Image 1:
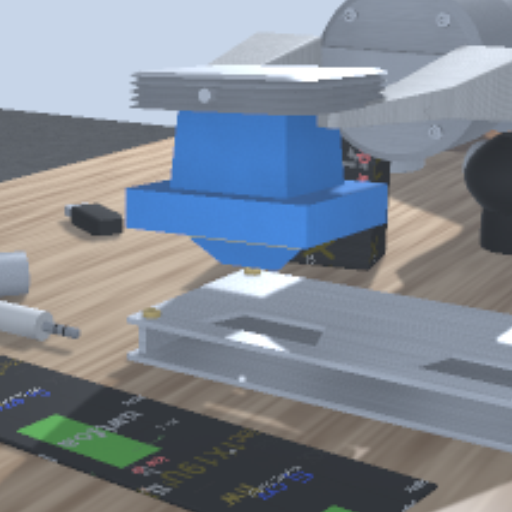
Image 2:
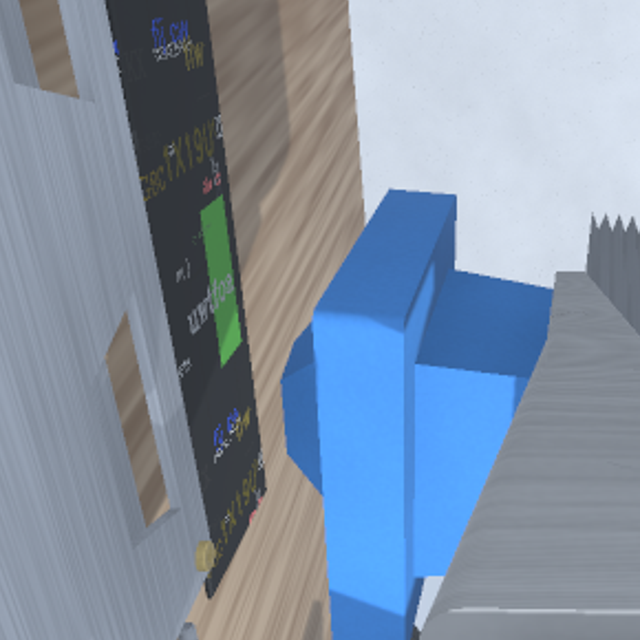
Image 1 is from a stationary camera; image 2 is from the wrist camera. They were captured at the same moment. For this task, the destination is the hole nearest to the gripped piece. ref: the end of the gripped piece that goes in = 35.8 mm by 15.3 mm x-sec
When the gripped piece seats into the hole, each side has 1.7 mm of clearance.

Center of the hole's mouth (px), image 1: x=269, y=325
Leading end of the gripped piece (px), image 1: x=256, y=264
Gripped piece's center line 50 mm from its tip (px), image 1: x=259, y=90
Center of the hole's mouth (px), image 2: x=137, y=438
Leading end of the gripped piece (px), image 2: x=290, y=405
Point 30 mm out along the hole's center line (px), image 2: x=334, y=444
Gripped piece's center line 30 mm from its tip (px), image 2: x=475, y=422
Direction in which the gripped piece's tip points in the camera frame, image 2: [-1.00, -0.09, 0.01]
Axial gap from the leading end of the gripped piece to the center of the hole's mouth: 20.9 mm
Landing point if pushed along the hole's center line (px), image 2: x=160, y=400
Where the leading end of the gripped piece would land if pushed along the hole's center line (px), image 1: x=254, y=334

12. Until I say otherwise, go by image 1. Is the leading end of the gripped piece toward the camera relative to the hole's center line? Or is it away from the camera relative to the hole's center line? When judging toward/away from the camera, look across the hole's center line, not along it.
Toward

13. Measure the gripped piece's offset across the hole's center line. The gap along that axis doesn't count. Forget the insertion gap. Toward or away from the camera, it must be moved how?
Away from the camera

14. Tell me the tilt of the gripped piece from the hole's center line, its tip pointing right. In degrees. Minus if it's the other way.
1

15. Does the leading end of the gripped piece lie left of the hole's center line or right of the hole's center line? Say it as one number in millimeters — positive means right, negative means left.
-4.4

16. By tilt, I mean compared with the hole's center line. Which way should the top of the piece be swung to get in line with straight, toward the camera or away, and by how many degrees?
Toward the camera, 3°
